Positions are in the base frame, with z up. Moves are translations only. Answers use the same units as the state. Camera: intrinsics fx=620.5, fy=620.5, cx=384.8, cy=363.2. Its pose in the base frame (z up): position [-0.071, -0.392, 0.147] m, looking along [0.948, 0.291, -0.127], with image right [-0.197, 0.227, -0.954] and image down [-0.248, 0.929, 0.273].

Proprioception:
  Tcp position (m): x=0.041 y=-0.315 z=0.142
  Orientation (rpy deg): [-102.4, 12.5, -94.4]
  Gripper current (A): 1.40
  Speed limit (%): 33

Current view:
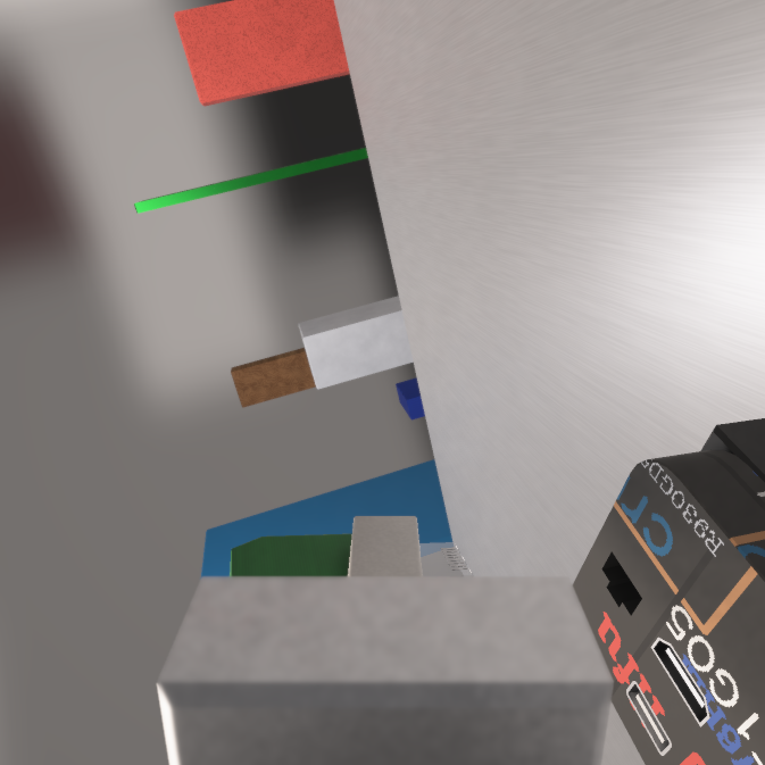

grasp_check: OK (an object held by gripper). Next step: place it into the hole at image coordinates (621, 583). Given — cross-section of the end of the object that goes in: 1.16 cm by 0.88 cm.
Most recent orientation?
[-102.4, 12.5, -94.4]

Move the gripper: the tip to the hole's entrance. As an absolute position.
x=0.037 y=-0.302 z=0.109

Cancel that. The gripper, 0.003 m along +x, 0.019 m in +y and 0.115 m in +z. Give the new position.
x=0.044 y=-0.296 z=0.257
